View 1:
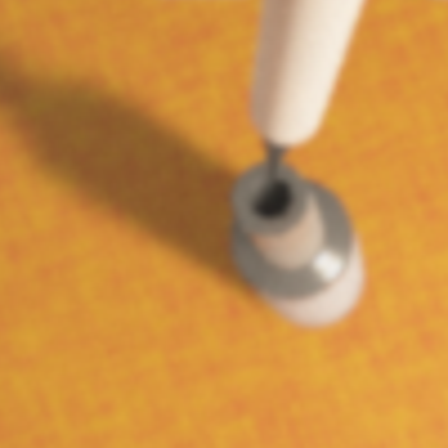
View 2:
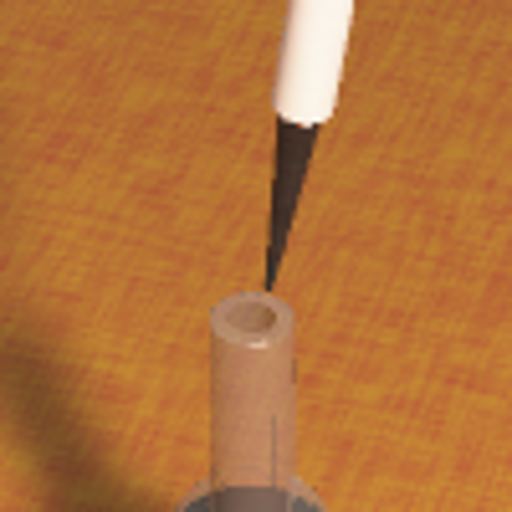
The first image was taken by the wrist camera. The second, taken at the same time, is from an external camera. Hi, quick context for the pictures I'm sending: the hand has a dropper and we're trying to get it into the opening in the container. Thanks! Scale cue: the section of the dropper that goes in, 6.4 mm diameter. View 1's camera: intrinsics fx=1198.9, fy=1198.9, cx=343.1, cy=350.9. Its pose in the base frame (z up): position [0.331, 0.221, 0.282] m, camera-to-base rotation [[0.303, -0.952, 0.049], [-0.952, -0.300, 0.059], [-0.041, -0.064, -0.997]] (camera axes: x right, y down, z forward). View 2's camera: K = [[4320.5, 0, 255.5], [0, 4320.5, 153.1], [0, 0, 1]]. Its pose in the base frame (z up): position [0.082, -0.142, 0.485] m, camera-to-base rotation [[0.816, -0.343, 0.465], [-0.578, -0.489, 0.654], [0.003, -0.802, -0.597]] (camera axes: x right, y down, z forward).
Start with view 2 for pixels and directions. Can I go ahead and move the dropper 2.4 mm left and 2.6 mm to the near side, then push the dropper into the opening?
Not yet. Tilt the dropper's rear end 7.3 degrees left and 5.0 degrees to the far side, pivoting on its lower end. Then make that move, and push it straight in.
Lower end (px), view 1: (270, 171)
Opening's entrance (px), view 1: (270, 198)
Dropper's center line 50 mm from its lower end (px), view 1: (293, 73)
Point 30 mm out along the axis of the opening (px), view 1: (246, 154)
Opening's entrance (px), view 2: (251, 317)
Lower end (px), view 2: (268, 288)
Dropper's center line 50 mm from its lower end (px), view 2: (317, 22)
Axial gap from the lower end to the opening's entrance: 3.2 mm
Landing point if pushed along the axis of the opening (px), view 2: (268, 305)
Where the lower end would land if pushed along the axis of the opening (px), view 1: (272, 175)
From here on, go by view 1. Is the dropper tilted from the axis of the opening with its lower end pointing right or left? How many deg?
Left, 8.8 degrees
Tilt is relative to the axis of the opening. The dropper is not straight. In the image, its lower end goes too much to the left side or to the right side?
left
